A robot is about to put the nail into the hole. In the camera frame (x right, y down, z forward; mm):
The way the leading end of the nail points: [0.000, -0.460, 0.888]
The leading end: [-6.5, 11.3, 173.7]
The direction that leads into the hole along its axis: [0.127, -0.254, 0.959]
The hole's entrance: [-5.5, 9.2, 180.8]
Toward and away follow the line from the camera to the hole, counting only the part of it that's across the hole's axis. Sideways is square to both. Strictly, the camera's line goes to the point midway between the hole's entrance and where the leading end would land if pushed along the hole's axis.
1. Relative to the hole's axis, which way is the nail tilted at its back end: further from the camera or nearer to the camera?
Further
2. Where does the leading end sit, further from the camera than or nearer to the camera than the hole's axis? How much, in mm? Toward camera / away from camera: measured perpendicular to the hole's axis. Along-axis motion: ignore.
Further, 0.2 mm
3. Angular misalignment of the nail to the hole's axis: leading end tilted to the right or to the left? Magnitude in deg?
Left, 12 deg
